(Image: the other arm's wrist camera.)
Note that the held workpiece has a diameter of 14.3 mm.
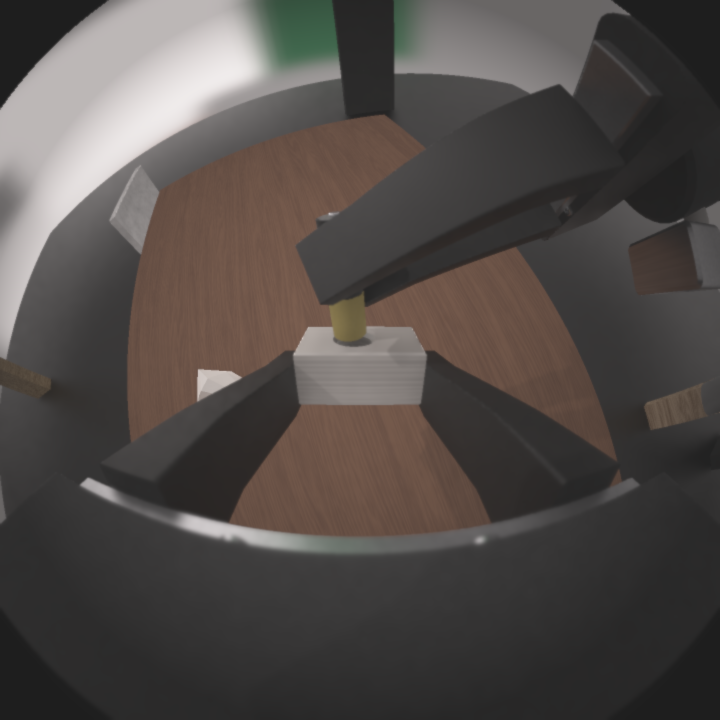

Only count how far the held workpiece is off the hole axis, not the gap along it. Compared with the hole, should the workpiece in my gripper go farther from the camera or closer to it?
It should go closer to the camera.

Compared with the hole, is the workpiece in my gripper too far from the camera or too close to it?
It's too far from the camera.

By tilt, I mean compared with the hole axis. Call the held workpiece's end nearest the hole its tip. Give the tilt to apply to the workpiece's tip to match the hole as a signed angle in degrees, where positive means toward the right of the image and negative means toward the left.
-5.2°

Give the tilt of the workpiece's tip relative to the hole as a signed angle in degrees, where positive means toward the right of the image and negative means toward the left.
+5.2°

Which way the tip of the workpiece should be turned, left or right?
It should be turned to the left.

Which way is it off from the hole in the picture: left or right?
Left

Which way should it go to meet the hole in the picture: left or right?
Right

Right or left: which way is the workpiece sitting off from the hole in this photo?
left

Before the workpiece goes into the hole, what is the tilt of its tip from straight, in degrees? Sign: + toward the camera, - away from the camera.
-14.2°
